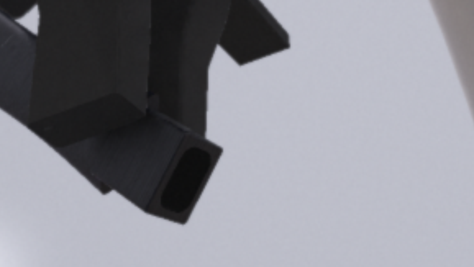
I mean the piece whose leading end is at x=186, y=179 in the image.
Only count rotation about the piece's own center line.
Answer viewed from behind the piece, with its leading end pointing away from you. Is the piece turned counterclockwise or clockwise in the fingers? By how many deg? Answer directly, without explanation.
Clockwise, 10°
